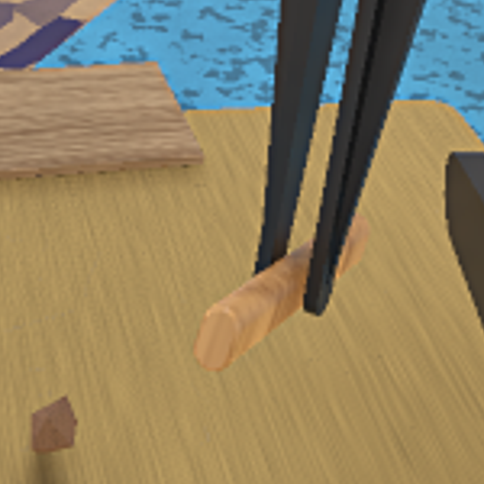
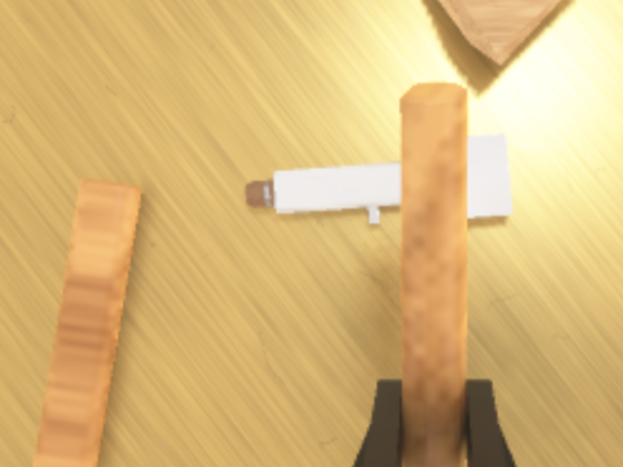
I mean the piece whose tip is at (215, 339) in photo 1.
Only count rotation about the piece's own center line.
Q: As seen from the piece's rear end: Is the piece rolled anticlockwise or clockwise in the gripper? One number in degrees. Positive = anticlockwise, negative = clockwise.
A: 8

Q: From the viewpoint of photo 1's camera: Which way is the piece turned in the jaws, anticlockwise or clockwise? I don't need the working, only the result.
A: clockwise

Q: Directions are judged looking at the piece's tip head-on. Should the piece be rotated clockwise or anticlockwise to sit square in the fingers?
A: anticlockwise

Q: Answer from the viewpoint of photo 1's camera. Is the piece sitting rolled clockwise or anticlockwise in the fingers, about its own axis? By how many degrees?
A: clockwise, 8°
